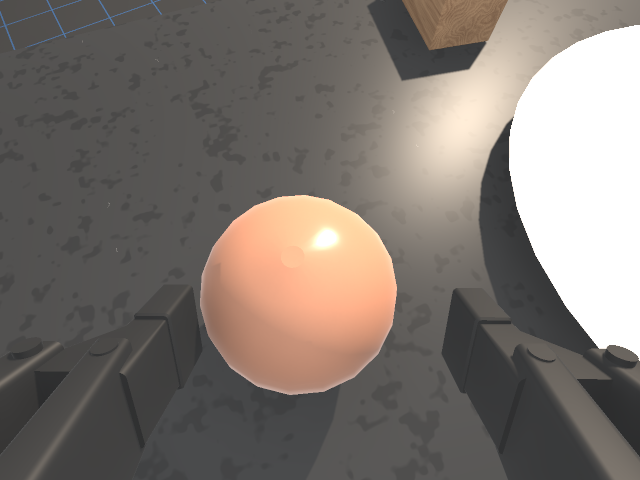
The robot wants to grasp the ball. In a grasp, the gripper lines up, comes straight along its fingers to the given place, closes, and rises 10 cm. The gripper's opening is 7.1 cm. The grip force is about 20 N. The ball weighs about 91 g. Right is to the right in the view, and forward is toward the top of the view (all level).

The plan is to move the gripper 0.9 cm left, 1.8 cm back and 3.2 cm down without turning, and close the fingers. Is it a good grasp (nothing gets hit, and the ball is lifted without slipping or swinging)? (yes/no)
no

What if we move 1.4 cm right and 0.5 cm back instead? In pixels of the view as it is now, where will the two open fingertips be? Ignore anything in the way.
(247, 337) and (500, 340)
